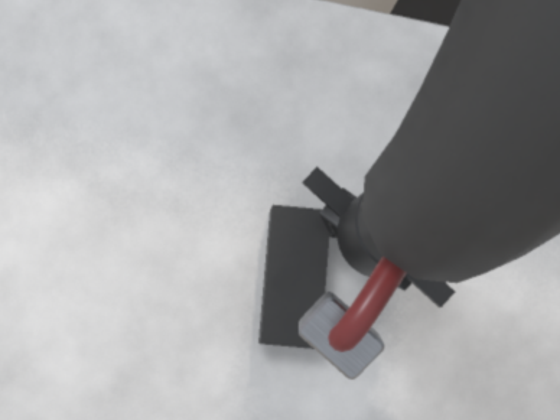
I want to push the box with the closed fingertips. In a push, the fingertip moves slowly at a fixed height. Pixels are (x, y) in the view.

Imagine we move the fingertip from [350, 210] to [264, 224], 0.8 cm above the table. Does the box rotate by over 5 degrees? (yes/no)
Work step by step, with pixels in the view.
In the view, it goes mostly left.
The center of mass is at [294, 277].
The push's line passes above the center of mass.
Pushing left, above the center of mass, turns it counterclockwise.
Answer: yes
